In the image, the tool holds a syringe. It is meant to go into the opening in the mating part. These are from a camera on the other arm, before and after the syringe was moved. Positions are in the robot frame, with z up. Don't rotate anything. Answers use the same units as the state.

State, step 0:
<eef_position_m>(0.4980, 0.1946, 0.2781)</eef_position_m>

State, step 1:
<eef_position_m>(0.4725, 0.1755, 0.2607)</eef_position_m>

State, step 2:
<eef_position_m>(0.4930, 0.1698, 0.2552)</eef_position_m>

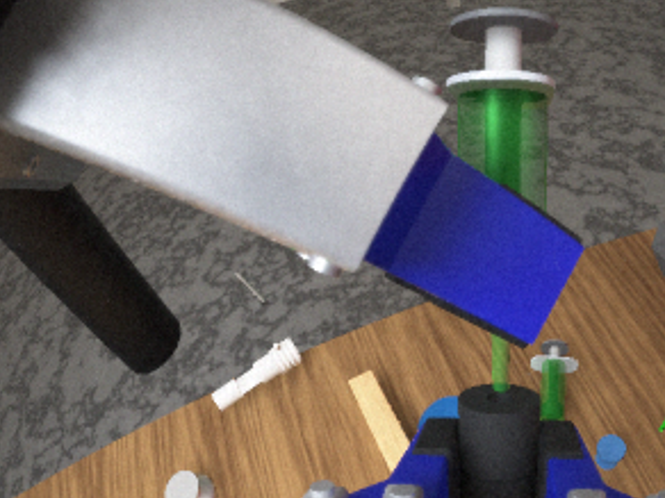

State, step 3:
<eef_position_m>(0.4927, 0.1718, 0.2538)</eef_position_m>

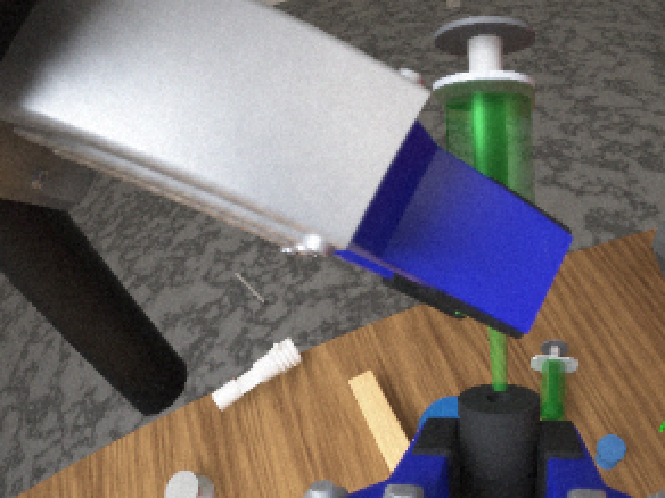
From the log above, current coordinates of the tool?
(0.4927, 0.1718, 0.2538)
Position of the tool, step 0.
(0.4980, 0.1946, 0.2781)
